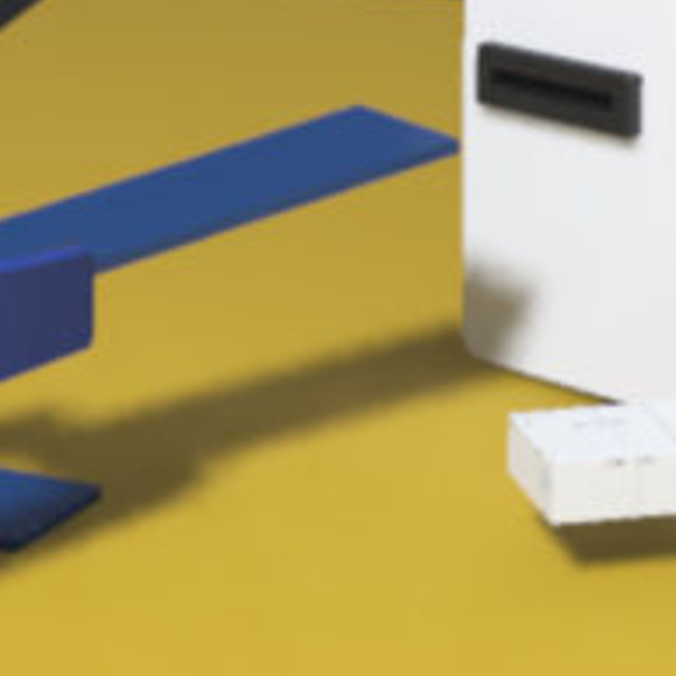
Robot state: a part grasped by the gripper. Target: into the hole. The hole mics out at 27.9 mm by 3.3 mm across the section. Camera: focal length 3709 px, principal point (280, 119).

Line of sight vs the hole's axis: 43°
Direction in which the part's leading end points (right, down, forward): [0.80, -0.26, 0.54]
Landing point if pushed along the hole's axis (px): (553, 89)
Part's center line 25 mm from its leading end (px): (287, 167)
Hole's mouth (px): (550, 91)
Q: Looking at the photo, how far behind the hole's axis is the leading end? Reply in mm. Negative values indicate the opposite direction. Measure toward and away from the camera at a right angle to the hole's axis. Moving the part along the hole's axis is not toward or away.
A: -1
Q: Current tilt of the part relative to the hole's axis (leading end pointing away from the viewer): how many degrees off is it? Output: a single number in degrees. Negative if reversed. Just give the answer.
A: -10
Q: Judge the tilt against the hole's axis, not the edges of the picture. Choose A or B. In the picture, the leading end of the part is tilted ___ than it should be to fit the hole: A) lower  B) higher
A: B
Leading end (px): (409, 127)
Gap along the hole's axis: 36 mm
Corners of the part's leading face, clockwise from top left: (358, 103), (460, 138), (461, 152), (360, 117)
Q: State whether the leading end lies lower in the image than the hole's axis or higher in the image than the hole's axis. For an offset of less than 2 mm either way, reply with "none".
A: none
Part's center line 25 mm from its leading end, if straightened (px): (302, 156)
